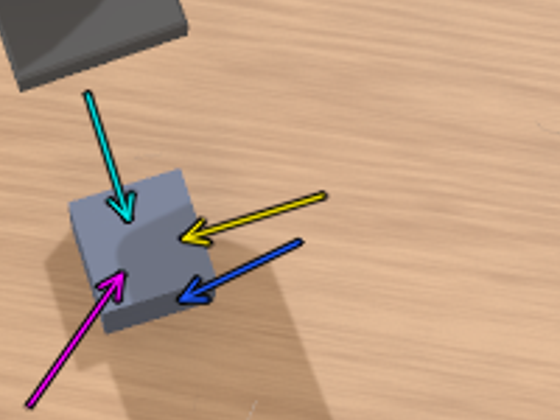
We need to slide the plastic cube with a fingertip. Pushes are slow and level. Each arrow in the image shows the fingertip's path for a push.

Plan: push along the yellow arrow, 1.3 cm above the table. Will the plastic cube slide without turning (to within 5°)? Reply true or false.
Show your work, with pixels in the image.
The push goes from [323, 195] to [183, 238].
In the image, it goes mostly left.
The center of mass is at [142, 252].
The push's line passes through the center of mass.
Pushing left, through the center of mass, slides it with almost no turn.
Answer: true
